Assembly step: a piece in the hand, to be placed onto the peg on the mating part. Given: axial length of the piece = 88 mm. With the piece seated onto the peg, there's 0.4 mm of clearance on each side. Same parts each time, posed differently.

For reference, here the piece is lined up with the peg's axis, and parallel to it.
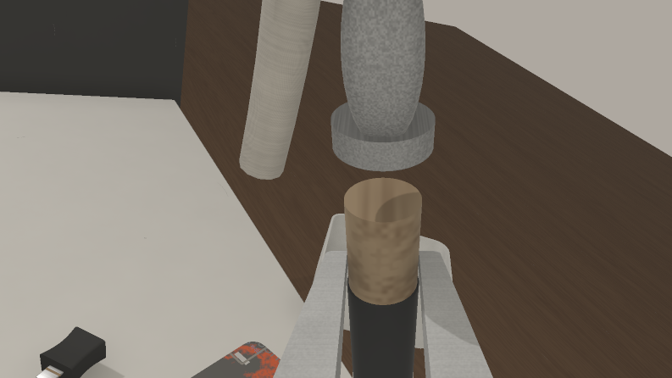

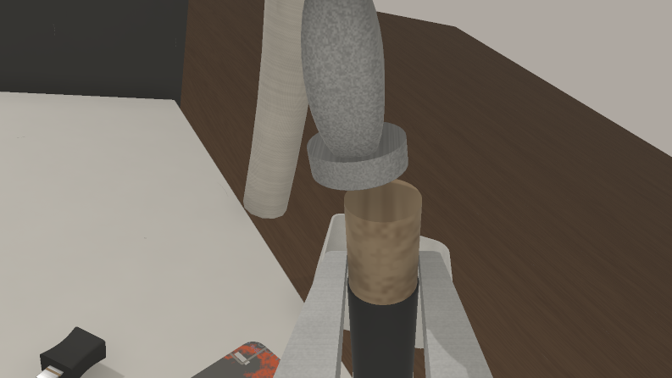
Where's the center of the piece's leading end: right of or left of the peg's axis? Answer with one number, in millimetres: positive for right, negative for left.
-7
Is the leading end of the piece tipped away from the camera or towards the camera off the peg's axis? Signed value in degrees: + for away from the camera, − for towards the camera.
-5
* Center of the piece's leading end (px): [360, 167]
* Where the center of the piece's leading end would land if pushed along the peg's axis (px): [361, 196]

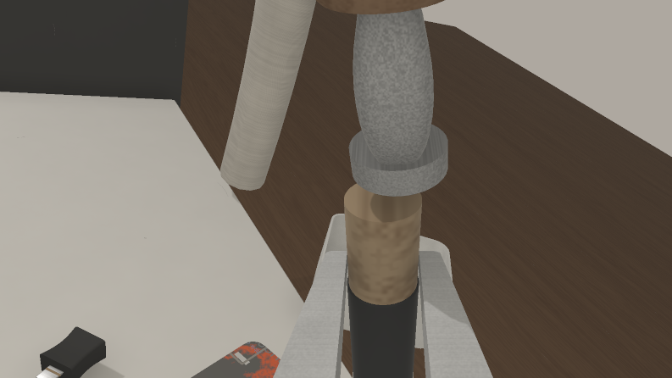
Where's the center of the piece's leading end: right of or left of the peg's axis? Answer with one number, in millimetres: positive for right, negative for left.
5
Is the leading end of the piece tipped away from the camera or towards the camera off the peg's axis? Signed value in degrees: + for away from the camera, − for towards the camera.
2
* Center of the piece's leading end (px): [399, 168]
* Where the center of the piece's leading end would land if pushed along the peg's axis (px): [399, 194]

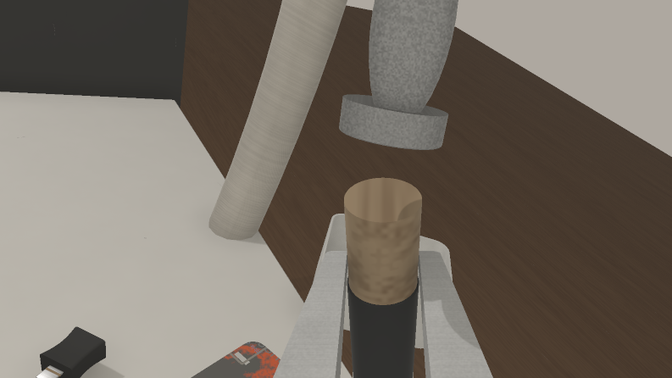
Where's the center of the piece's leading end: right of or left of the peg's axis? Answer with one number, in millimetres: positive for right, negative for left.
2
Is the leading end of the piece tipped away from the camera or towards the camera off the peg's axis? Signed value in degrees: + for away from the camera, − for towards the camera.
-18
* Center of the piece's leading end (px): [390, 136]
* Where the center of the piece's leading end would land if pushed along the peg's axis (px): [389, 204]

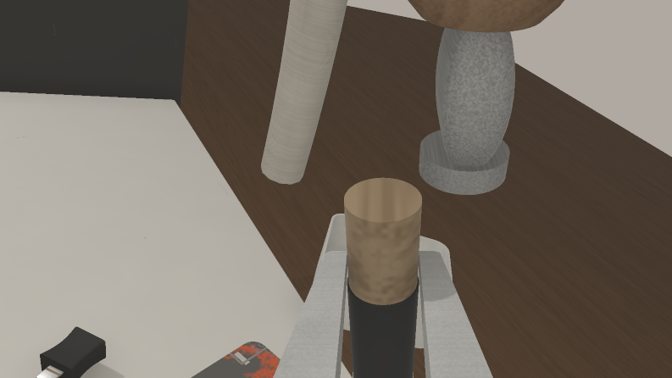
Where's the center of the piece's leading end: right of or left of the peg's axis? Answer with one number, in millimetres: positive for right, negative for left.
24
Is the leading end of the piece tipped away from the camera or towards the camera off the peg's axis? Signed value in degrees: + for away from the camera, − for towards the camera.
0
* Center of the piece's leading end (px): [461, 171]
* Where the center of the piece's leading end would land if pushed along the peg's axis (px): [461, 171]

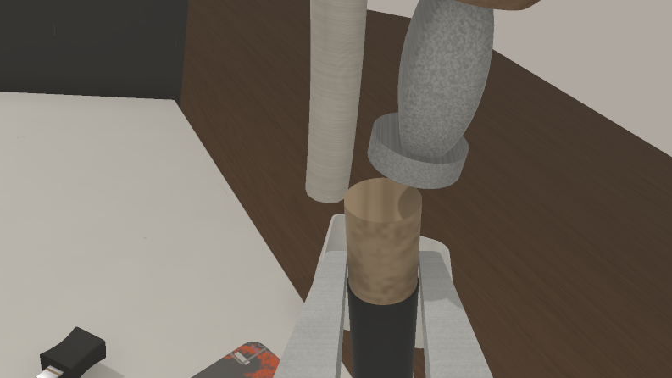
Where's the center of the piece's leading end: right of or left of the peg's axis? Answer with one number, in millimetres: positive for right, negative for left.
9
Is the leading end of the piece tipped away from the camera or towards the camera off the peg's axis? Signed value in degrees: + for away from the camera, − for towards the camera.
0
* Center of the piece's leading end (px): [414, 161]
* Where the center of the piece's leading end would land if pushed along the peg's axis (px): [412, 191]

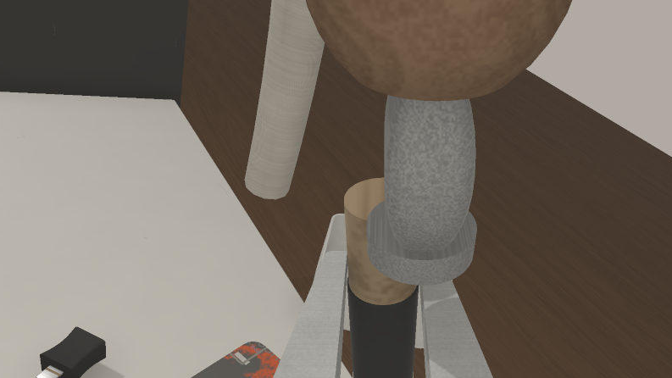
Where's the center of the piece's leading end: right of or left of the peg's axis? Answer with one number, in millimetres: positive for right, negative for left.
11
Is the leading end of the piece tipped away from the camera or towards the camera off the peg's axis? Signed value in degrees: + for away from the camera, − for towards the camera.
0
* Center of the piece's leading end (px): [419, 249]
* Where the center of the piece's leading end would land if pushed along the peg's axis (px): [419, 249]
